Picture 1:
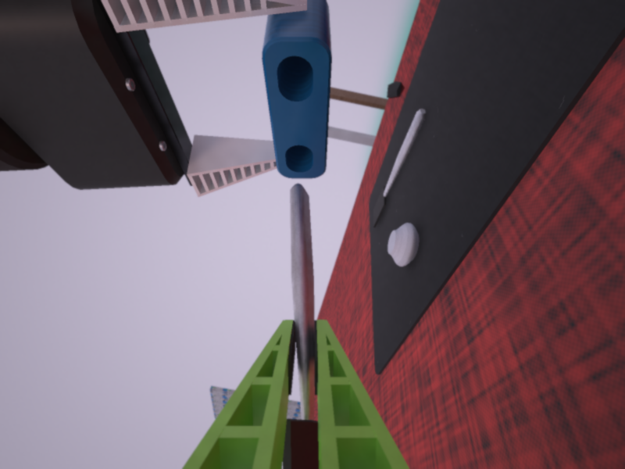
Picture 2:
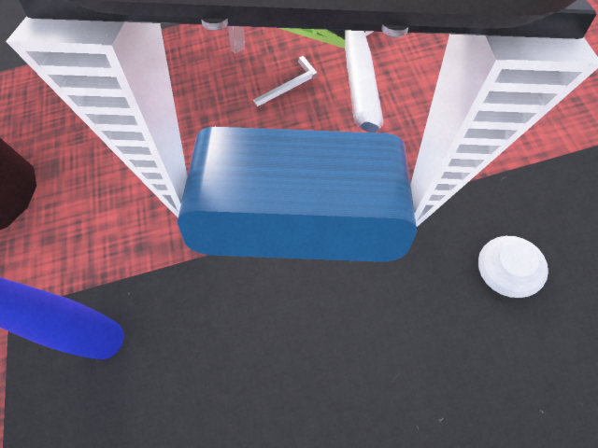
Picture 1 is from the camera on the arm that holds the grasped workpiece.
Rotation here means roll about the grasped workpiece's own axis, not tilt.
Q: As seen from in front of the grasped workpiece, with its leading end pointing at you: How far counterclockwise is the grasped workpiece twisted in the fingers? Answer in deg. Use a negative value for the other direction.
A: -24
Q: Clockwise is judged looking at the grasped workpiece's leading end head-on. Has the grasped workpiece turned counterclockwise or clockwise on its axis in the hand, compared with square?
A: clockwise
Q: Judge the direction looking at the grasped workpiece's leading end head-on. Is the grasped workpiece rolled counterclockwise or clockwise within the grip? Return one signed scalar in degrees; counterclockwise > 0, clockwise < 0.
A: -24
